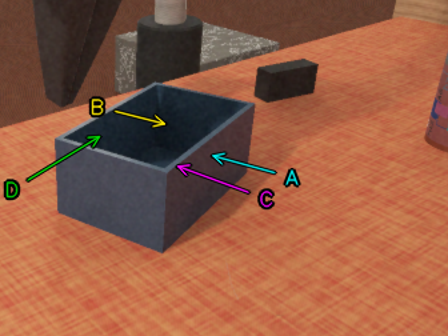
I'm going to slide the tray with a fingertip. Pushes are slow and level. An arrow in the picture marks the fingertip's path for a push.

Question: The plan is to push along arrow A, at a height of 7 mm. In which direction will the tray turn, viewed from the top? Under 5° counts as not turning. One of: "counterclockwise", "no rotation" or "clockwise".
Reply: counterclockwise
